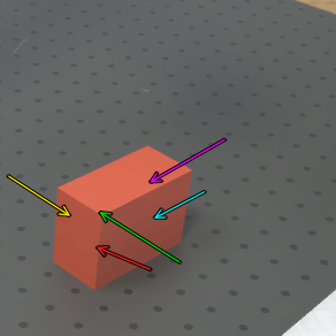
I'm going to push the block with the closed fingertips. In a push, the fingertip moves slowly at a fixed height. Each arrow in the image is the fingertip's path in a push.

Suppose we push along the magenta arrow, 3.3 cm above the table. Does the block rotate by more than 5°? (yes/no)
no
